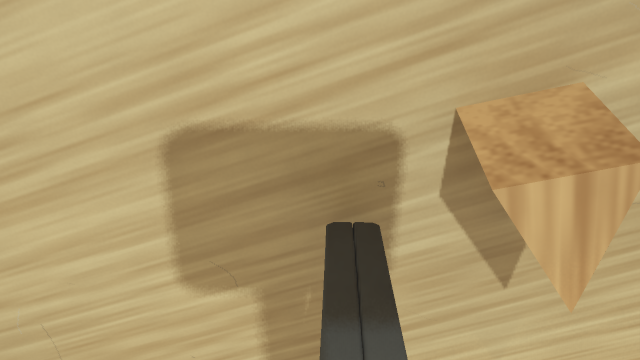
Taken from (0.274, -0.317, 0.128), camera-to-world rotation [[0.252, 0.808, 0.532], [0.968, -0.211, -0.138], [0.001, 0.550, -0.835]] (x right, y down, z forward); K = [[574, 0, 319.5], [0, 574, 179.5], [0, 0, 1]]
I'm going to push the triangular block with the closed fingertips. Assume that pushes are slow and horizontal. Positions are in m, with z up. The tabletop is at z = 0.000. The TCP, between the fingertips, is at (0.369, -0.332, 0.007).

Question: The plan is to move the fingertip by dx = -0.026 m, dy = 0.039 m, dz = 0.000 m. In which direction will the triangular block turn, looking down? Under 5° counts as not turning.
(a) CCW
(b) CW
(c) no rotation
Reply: b

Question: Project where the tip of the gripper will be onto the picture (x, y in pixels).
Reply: (490, 114)

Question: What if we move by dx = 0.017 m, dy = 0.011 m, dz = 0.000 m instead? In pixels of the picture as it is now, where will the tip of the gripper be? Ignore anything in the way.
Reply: (405, 269)
